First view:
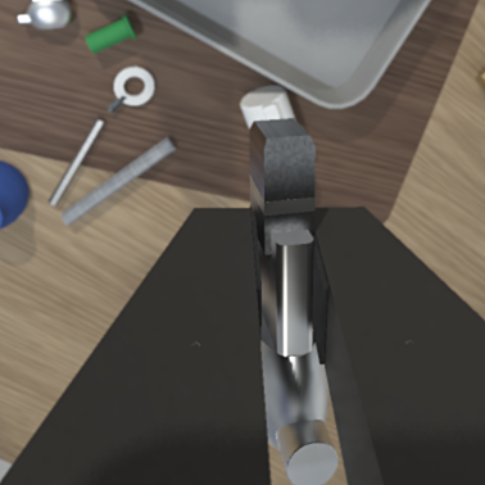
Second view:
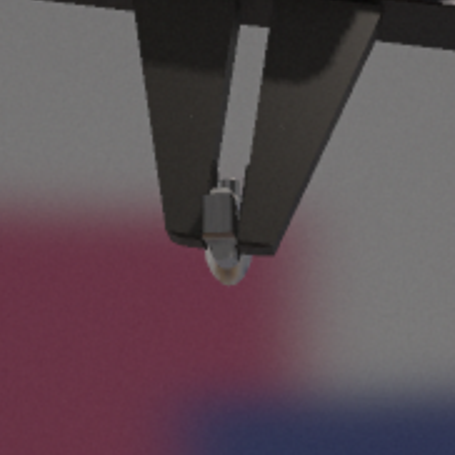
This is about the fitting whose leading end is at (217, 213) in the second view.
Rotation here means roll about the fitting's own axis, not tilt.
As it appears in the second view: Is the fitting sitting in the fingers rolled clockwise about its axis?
no
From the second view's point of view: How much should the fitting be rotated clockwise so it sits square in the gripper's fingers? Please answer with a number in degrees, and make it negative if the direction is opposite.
9
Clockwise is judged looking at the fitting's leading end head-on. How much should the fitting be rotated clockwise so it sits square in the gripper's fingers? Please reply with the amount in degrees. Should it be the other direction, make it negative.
9
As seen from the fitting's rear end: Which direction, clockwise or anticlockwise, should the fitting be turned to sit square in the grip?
anticlockwise
